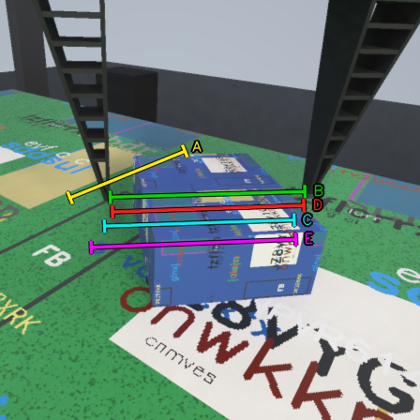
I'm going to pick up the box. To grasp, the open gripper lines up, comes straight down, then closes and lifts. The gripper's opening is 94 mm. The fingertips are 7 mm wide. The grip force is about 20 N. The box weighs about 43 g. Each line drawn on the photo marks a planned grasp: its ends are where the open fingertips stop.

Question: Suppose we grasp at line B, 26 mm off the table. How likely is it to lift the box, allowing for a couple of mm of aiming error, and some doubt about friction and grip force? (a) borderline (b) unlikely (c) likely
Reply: c
